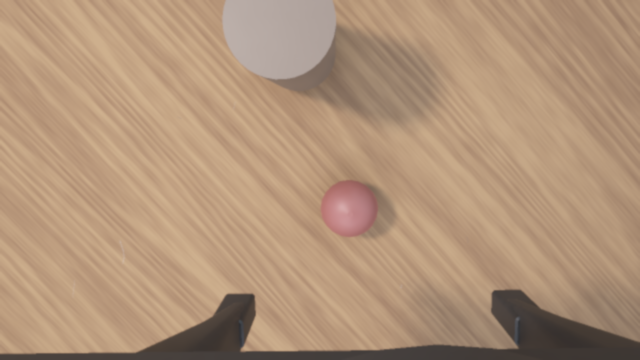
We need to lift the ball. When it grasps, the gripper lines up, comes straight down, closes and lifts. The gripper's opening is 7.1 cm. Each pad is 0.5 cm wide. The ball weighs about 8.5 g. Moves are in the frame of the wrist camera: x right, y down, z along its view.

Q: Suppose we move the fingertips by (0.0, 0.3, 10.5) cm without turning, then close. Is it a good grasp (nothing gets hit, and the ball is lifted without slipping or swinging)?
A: No.

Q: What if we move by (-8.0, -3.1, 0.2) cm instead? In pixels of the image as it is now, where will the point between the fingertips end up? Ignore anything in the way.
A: (111, 201)

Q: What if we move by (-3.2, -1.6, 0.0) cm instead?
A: (265, 250)

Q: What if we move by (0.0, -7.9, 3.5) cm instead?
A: (361, 71)

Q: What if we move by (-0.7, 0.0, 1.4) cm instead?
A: (347, 292)

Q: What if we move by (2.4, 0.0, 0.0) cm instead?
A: (452, 303)

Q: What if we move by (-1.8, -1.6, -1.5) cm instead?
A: (310, 260)

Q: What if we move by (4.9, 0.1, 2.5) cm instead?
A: (502, 287)
